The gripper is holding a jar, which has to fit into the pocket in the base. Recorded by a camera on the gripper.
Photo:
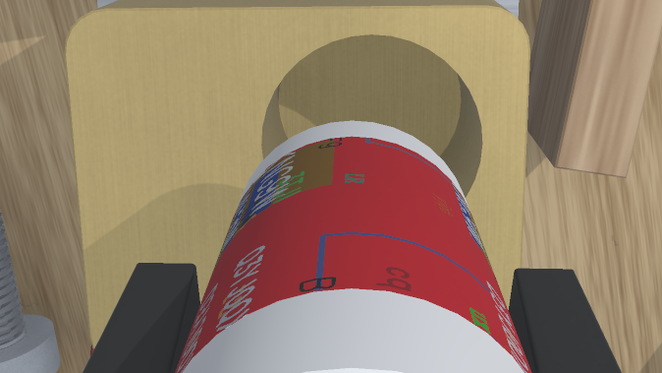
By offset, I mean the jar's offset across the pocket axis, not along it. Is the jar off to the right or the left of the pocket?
It's off to the left.
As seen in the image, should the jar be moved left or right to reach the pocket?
Right
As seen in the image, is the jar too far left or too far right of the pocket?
Too far left
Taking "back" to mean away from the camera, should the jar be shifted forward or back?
forward
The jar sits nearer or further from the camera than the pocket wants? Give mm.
Further, 5.0 mm.
